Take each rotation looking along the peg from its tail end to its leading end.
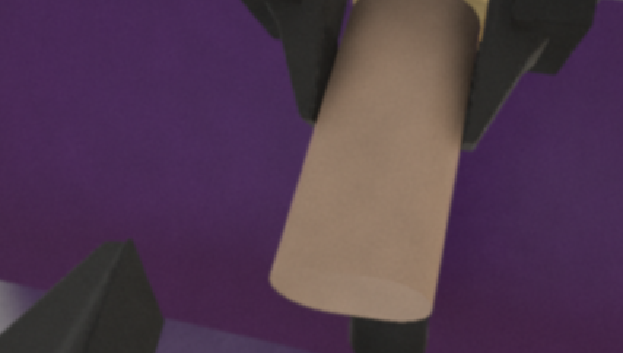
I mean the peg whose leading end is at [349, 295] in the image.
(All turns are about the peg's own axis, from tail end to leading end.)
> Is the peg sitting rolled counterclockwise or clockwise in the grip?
clockwise
